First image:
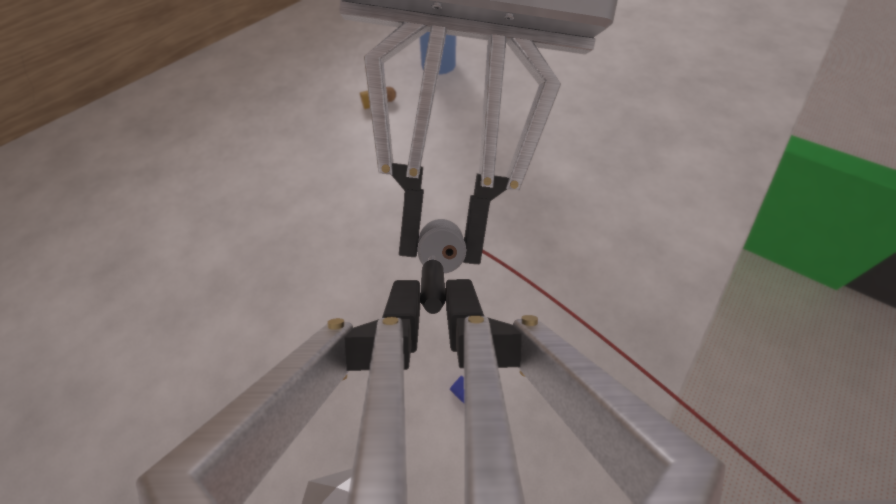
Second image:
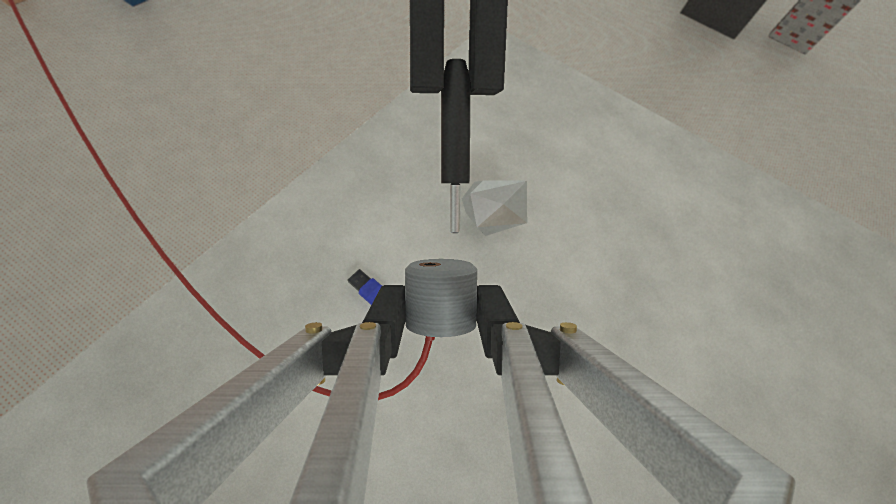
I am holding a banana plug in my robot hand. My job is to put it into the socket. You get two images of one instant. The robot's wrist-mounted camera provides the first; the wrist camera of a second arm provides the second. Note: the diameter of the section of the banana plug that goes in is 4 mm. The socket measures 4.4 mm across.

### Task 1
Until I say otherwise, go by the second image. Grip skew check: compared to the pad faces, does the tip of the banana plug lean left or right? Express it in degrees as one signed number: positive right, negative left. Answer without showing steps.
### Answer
0
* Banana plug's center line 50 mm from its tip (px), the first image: [433, 296]
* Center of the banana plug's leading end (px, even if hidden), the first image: [432, 258]
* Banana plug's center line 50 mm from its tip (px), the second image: [455, 90]
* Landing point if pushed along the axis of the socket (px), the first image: [432, 252]
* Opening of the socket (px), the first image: [449, 252]
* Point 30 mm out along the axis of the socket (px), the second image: [429, 182]
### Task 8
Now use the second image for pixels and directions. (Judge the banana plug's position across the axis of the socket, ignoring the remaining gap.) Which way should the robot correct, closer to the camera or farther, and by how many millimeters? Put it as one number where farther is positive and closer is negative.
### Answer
-1.2 mm
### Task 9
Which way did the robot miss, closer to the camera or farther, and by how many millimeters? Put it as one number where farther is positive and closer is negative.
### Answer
+1.2 mm
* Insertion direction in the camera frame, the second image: [0.00, 0.99, 0.16]
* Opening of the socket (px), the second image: [429, 264]
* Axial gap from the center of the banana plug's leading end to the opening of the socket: 0.0116 m
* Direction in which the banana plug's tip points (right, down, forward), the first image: [-0.02, -0.28, 0.96]
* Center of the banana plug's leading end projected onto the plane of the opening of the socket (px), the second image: [454, 263]
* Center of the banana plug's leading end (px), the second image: [455, 232]
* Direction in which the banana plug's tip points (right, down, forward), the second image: [0.00, 0.99, 0.16]
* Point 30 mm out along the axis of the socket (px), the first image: [452, 270]
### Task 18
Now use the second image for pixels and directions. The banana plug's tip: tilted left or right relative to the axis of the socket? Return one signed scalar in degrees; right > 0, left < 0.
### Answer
0
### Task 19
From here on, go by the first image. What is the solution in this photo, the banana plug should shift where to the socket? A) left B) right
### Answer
B
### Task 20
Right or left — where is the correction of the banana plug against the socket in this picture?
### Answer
Right
